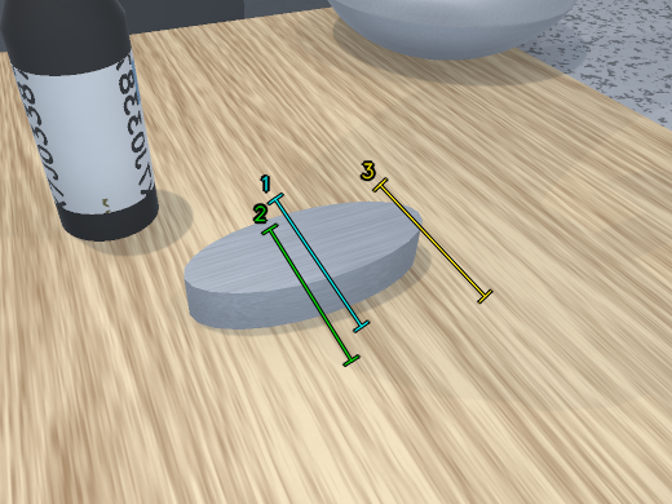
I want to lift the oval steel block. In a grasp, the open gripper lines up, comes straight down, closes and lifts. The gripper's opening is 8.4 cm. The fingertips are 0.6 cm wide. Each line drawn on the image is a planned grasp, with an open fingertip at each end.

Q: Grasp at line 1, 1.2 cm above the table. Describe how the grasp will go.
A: It's held firmly, and lifts cleanly.
